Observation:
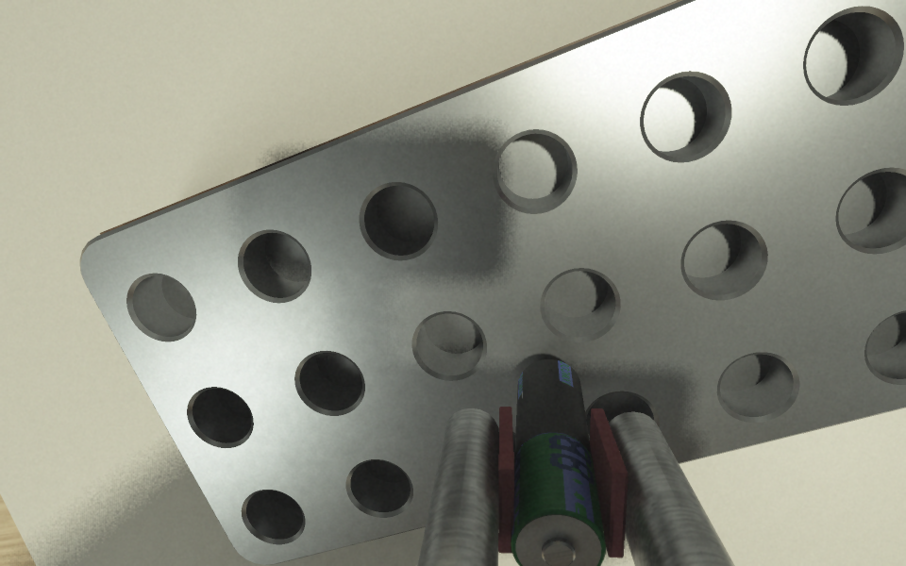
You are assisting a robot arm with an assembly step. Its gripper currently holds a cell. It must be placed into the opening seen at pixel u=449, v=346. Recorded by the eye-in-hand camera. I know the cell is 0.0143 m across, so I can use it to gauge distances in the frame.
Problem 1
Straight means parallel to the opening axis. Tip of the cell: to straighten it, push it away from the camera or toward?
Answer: Away
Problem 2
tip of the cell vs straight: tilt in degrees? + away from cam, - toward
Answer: -2.0°
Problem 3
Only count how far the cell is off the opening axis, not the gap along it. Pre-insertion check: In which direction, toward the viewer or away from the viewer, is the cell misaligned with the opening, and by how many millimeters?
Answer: Away from the viewer, 5.3 mm
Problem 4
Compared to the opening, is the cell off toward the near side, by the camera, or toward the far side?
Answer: Toward the far side, 5.3 mm.
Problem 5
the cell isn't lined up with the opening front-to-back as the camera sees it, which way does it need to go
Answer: forward, toward the camera
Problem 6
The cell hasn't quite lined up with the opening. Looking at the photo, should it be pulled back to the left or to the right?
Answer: It should be pulled back to the left.
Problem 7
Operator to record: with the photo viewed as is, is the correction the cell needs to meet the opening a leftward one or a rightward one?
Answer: Leftward
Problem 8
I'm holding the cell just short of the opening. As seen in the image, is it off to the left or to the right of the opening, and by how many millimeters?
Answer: To the right, 23.9 mm
